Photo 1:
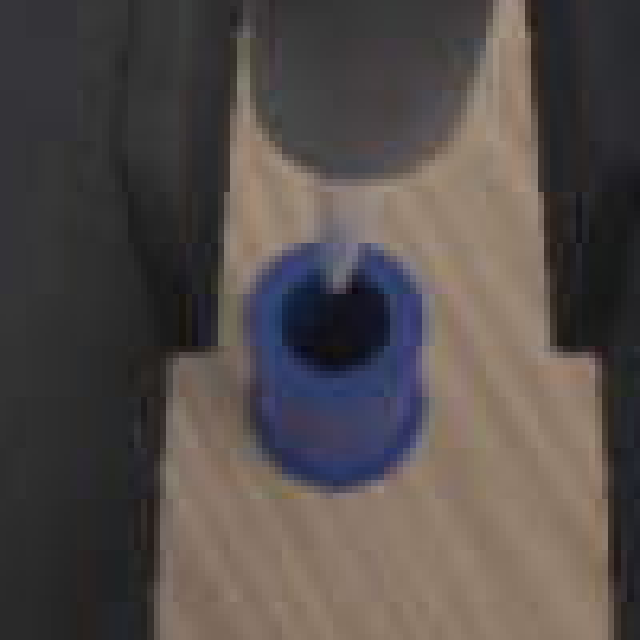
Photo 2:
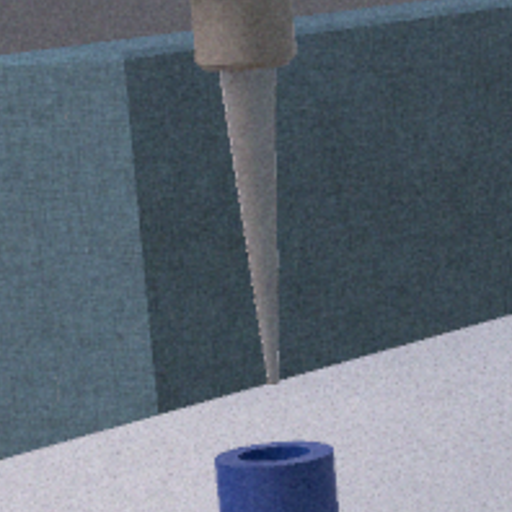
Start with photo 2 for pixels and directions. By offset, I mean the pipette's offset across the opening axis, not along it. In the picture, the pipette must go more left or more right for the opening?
More left

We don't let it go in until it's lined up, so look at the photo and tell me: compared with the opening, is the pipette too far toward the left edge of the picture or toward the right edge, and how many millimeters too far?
Toward the right edge, 0.8 mm

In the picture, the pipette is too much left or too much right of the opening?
Too much right

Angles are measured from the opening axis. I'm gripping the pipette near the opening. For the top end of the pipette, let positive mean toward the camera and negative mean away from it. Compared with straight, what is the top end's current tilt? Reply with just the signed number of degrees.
3

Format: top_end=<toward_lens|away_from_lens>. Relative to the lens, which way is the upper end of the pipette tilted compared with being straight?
top_end=toward_lens

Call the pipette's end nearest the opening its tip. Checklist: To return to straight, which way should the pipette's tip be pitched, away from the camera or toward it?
The tip should be pitched 3° toward the camera.
